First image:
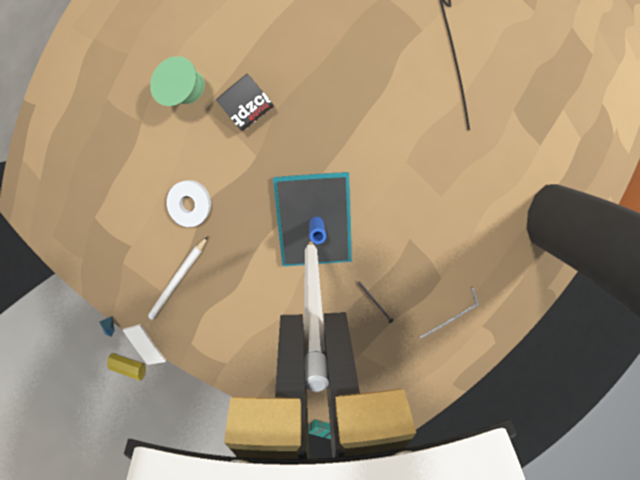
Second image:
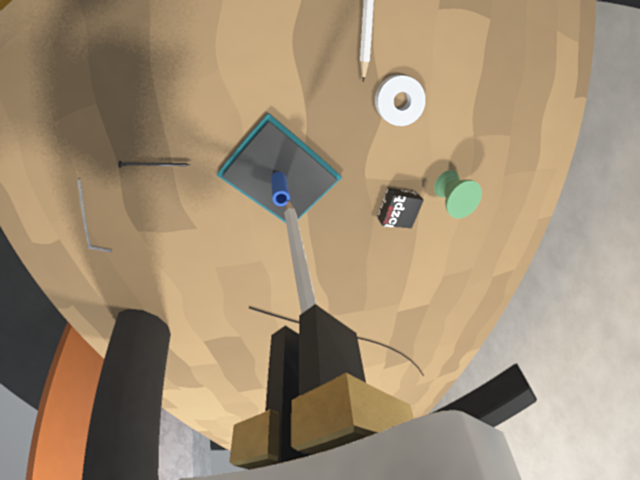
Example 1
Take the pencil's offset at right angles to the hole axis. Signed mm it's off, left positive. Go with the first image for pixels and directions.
5 mm
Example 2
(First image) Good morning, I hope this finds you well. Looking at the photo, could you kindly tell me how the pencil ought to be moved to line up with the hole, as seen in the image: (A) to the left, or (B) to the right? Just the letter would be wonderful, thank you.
B
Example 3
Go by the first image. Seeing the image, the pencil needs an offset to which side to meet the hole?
The right
